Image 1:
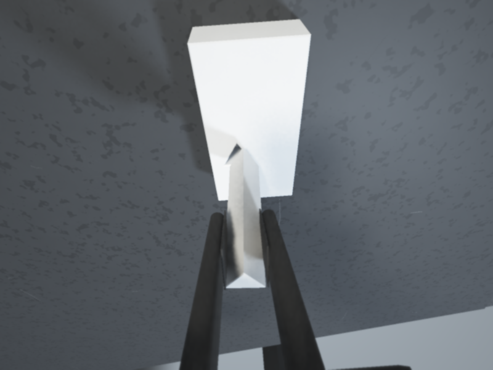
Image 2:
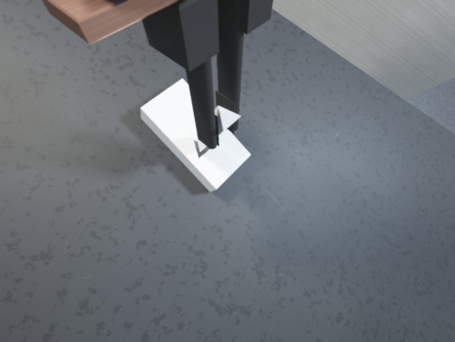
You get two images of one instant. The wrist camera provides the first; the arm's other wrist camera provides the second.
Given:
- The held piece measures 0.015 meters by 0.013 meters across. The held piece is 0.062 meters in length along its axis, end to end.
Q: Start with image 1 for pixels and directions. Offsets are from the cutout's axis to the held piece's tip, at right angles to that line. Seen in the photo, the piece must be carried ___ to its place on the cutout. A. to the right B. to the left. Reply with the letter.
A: B
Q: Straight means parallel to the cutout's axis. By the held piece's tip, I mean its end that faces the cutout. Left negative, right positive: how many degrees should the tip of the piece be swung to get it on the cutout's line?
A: -3°
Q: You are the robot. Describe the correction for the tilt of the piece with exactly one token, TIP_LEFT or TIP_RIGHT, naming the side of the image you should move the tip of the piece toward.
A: TIP_LEFT
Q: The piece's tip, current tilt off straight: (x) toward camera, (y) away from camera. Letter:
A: x
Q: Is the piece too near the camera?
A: Yes
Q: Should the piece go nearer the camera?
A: No
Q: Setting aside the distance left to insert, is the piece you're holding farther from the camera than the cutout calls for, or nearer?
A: Nearer
